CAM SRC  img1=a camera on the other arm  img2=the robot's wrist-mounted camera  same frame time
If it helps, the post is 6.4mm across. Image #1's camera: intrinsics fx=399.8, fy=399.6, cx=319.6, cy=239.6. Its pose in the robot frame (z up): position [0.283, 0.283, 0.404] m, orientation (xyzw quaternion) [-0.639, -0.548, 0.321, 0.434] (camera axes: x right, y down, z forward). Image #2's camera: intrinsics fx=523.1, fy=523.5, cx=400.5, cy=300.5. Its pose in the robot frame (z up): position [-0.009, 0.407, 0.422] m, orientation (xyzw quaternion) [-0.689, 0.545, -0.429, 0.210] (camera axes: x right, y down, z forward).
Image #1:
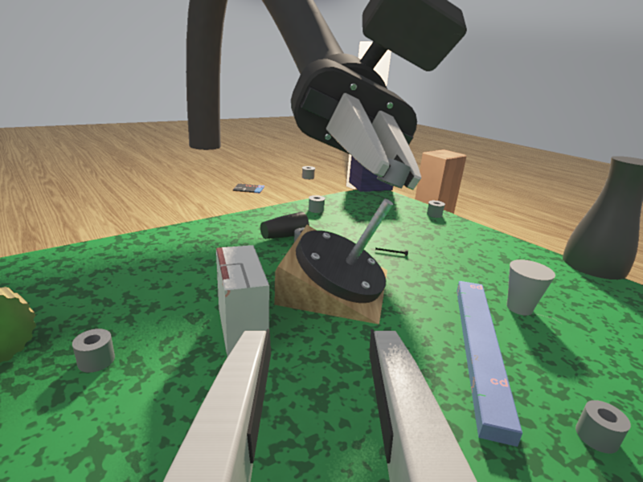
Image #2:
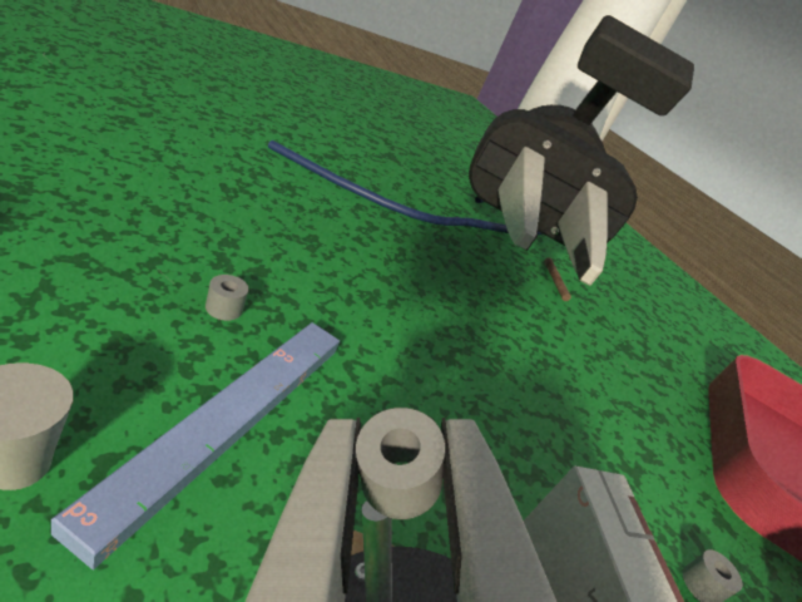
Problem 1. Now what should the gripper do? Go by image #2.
Swing the held part's tail end 20 deg away from the viewer, pivoting on its leading end. Shift the held part 5.4 mm to the left and 2.0 mm away from the viewer. Then slide it straight on.
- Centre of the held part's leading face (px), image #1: (389, 183)
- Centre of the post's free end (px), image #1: (388, 201)
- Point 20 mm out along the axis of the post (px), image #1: (405, 174)
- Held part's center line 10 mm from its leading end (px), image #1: (395, 168)
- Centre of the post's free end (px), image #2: (376, 508)
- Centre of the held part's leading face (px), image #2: (401, 479)
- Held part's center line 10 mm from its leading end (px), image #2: (400, 455)
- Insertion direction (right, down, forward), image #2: [0.00, 0.90, 0.43]
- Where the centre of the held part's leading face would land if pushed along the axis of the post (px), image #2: (401, 515)
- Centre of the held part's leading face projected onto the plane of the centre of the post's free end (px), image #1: (380, 197)

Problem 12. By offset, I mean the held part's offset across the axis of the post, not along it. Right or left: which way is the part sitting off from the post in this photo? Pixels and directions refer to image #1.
left

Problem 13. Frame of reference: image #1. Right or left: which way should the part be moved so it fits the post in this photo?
right

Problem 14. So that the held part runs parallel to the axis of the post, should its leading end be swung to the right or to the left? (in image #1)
Left

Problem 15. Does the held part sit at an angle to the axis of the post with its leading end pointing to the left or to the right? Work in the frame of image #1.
Right
